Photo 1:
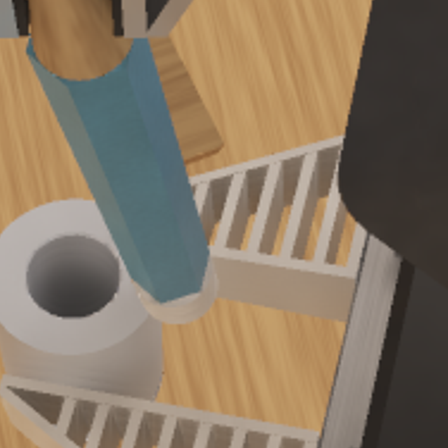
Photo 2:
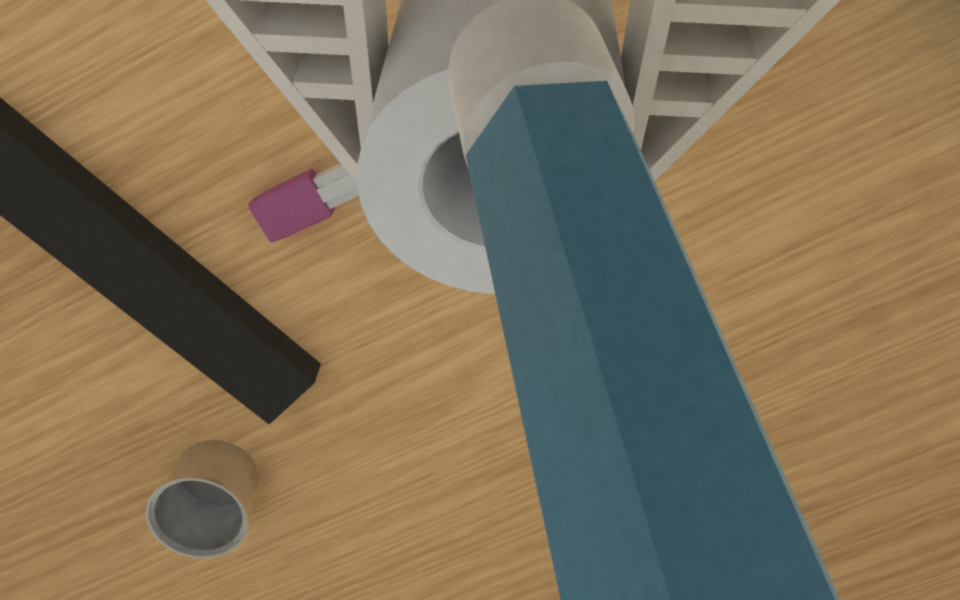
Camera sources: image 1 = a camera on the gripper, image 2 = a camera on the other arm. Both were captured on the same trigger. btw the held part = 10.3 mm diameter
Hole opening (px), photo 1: (73, 275)
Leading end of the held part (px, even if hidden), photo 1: (179, 288)
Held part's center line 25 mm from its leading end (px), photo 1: (153, 221)
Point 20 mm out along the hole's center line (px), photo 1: (62, 197)
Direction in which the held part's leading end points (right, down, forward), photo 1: [0.11, 0.27, 0.96]
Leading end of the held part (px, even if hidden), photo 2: (523, 60)
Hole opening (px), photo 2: (497, 192)
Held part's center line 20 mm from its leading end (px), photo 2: (595, 279)
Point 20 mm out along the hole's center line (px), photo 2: (487, 373)
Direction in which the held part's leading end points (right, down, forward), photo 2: [-0.15, -0.74, 0.65]
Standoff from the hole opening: 5.5 mm
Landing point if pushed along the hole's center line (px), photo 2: (524, 22)
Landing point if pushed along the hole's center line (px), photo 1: (179, 308)
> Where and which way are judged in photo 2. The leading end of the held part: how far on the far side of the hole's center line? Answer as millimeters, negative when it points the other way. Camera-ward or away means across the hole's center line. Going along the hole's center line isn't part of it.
-14.9
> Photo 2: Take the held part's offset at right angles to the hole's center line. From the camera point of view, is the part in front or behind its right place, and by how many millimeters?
In front, 14.9 mm
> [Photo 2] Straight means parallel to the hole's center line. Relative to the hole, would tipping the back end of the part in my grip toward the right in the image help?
No
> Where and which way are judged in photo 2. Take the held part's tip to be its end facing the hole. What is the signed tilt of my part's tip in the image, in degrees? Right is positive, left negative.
-11°
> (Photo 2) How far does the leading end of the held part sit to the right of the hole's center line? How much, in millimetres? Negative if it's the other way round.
+1.6
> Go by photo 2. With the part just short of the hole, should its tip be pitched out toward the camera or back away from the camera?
Back away from the camera
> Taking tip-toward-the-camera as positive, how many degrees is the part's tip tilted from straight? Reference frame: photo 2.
4 degrees
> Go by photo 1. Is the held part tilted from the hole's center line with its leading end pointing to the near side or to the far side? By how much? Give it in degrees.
9° to the far side
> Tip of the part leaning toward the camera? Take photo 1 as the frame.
No
